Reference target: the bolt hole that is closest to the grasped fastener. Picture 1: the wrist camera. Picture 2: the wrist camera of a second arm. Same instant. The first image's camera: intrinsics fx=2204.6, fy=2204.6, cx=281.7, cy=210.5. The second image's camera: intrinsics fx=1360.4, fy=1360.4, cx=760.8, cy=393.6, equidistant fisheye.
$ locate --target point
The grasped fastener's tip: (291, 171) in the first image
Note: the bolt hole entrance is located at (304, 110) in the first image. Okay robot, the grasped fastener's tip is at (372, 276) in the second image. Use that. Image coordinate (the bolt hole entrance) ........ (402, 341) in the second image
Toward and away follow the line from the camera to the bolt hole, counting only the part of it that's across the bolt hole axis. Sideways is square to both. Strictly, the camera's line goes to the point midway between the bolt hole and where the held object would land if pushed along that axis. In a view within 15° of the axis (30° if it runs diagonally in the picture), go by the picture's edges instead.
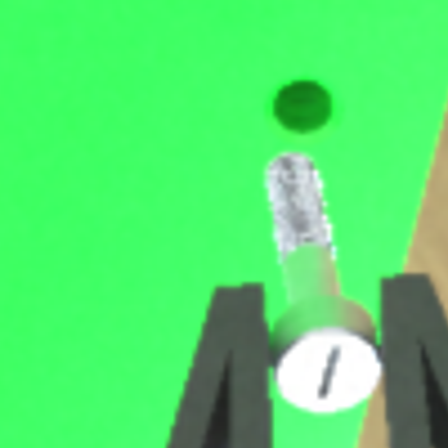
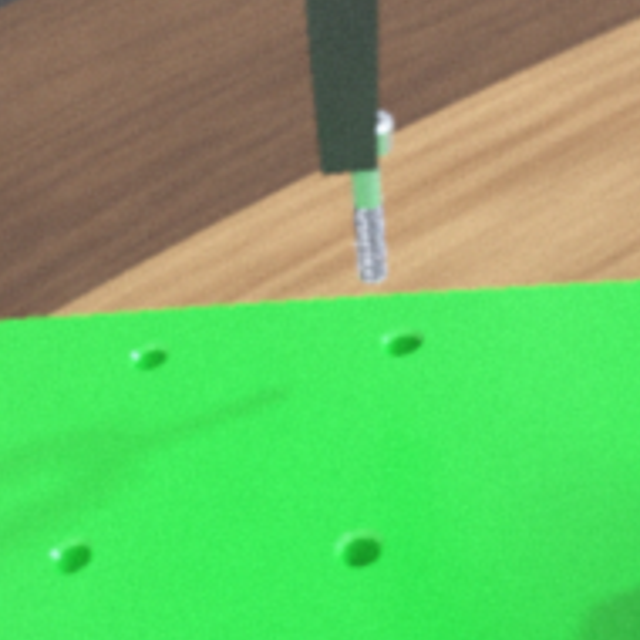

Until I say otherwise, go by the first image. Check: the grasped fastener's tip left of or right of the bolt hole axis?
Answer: Left
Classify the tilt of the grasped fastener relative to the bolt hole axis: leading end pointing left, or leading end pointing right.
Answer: Left
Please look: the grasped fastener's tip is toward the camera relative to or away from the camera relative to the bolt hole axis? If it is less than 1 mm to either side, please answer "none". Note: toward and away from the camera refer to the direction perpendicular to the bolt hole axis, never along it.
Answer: Toward
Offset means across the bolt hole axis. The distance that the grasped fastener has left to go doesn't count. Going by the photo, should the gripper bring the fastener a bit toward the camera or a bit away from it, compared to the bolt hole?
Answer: A bit away from the camera, 1.5 mm.
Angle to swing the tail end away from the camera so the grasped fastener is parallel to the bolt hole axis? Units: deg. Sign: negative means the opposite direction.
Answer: -7
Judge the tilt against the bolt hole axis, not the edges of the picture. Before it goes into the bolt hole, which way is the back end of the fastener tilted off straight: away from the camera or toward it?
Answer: The back end is tilted 7° away from the camera.
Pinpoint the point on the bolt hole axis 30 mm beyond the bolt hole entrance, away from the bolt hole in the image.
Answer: (342, 388)
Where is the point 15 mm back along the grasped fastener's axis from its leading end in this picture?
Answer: (322, 340)
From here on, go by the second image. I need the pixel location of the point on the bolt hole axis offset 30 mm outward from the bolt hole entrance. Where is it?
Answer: (349, 96)
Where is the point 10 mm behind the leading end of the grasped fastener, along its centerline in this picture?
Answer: (366, 189)
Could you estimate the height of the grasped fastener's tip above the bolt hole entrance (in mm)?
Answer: 10.0 mm
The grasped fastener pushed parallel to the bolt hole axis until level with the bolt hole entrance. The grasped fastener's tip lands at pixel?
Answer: (390, 352)
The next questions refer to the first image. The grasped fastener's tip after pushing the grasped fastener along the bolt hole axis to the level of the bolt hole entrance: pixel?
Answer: (281, 91)
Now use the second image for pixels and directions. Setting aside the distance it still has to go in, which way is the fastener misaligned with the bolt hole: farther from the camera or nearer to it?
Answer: Nearer
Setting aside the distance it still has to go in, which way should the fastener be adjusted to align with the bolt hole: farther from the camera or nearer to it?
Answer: Farther
